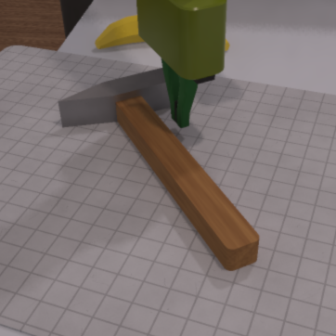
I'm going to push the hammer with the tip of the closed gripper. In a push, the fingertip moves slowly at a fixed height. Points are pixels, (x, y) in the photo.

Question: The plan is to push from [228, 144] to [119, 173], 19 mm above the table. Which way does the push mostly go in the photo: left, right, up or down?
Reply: left

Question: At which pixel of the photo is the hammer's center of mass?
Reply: [131, 104]

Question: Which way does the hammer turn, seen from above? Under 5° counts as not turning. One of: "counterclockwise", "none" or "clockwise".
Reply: clockwise
